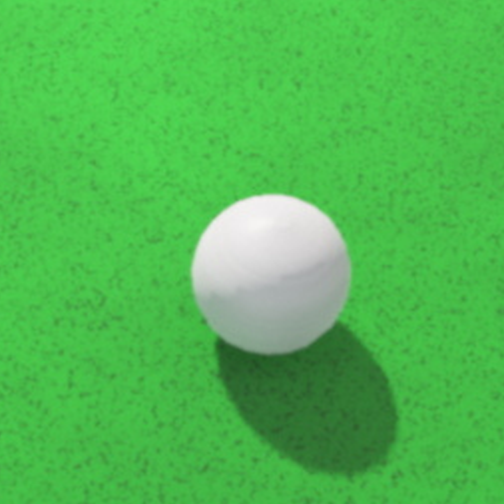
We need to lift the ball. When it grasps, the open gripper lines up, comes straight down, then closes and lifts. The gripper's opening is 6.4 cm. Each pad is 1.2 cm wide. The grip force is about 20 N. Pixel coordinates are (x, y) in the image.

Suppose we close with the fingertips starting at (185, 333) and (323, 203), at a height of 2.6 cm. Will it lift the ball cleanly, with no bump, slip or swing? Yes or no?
Yes
